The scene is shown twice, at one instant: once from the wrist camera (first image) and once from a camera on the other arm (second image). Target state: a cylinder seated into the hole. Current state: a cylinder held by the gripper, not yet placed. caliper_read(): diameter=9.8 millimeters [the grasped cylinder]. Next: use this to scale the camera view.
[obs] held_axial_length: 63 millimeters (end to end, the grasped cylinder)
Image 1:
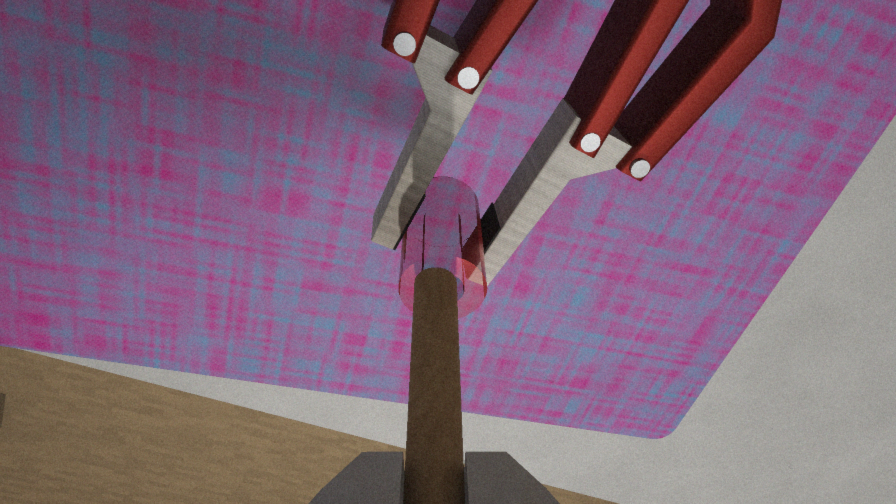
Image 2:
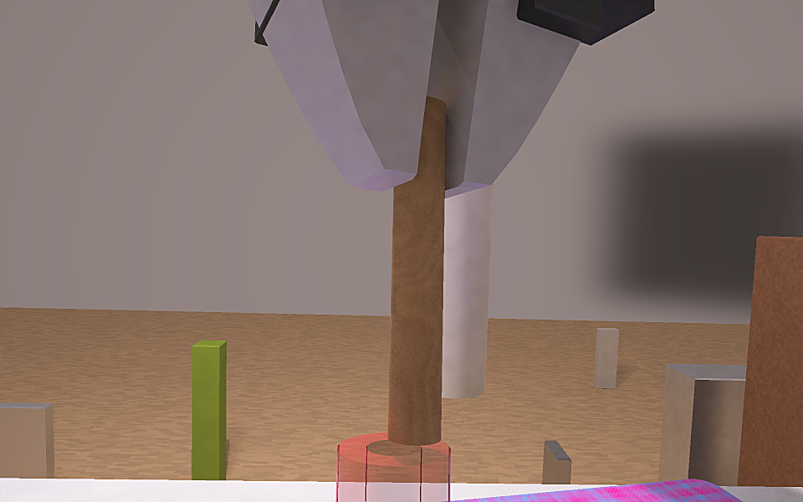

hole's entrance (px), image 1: (442, 289)
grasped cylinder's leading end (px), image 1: (435, 283)
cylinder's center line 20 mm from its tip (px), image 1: (435, 350)
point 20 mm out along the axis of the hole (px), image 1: (443, 354)
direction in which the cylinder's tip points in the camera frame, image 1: [-0.01, -0.63, 0.77]
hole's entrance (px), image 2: (394, 447)
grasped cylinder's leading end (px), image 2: (414, 437)
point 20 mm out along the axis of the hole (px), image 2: (396, 340)
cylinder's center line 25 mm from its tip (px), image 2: (416, 300)
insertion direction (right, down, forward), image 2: [-0.02, 1.00, -0.09]
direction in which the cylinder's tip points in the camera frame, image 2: [-0.02, 1.00, -0.09]
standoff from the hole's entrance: 3 mm
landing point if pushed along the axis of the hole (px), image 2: (413, 453)
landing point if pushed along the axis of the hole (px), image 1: (435, 275)
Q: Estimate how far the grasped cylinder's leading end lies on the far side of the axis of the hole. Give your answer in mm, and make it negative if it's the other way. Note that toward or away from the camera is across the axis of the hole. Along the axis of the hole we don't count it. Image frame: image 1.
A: -5
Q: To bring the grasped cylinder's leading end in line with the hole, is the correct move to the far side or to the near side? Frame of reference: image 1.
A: far side
